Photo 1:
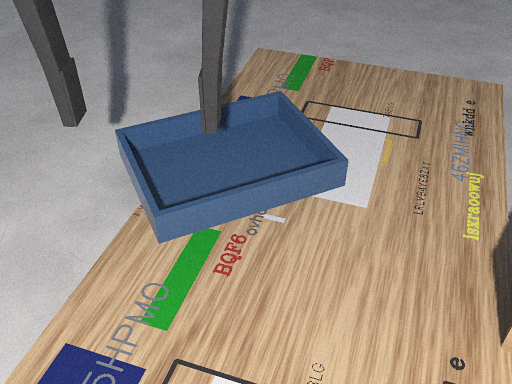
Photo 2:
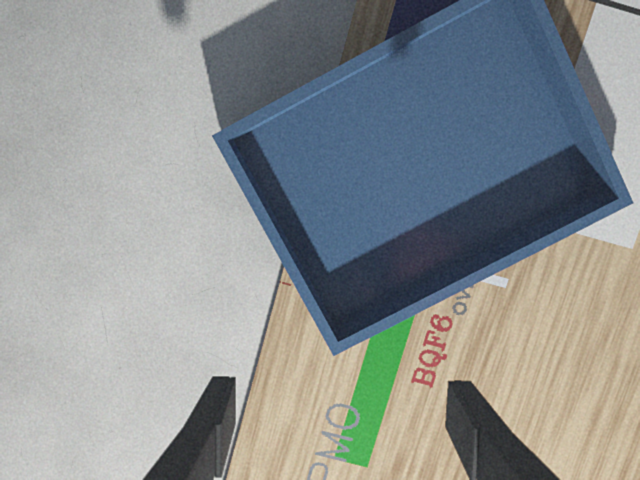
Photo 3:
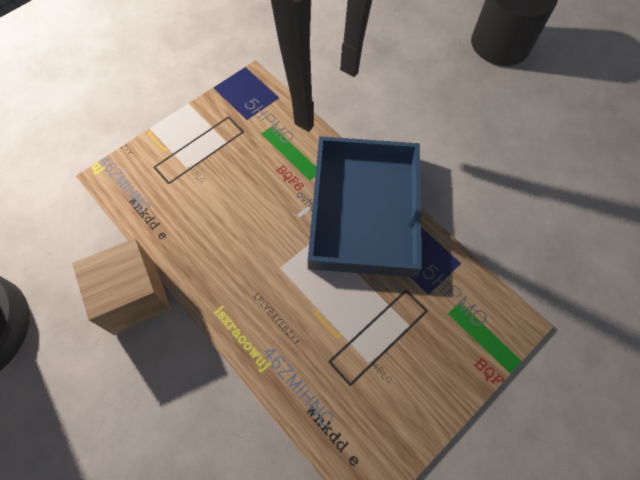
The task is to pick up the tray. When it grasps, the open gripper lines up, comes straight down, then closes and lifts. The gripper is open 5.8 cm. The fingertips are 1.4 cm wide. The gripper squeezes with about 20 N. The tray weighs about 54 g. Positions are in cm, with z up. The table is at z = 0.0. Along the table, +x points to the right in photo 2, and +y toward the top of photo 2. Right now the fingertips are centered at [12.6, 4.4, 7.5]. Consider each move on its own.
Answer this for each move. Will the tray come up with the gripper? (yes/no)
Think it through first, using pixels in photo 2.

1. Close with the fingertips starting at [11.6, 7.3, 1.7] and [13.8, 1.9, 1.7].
Open fingertips: [305, 260] and [364, 400]
Their height above the table: 1.7 cm
Way in: a finger hits the tray at [295, 265].
Answer: no

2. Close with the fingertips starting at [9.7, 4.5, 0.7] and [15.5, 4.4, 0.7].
Open fingertips: [257, 325] and [408, 328]
Their height above the table: 0.7 cm
Way in: clear.
The fingers overlap it by 1.3 cm from their tips.
They meet a corner or a slope.
That's too steep for friction to hold.
Answer: no

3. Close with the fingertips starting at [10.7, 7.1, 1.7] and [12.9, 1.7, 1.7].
Open fingertips: [280, 264] and [340, 404]
Their height above the table: 1.7 cm
Way in: a finger hits the tray at [293, 260].
Answer: no
